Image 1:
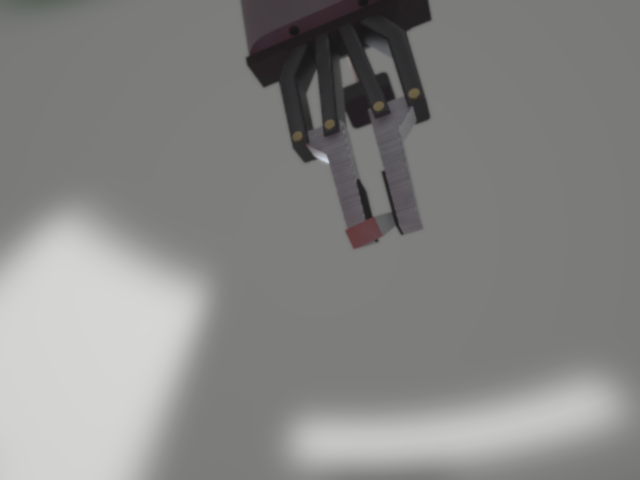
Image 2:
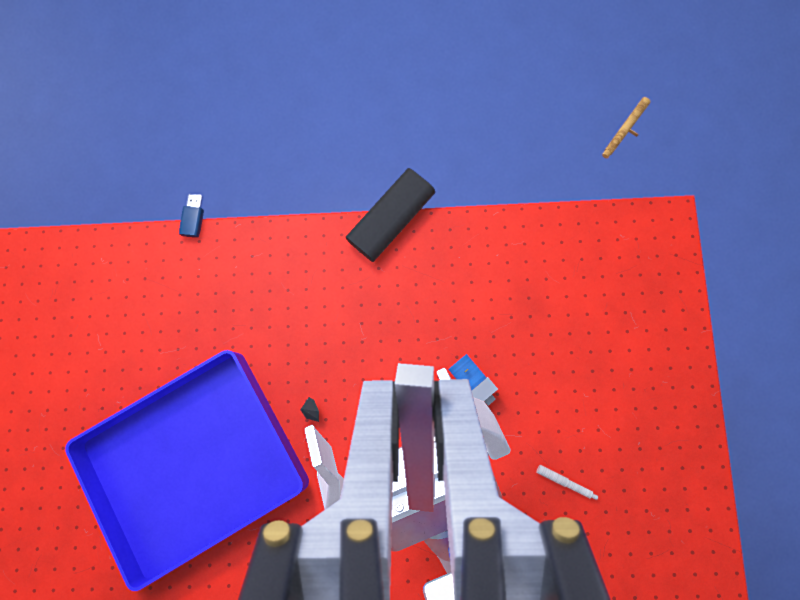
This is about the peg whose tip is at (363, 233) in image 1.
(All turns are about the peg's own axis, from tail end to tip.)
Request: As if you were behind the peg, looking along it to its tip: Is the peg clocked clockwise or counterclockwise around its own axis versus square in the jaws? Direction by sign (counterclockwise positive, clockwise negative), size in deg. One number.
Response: -8

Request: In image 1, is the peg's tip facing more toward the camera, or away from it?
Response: Toward
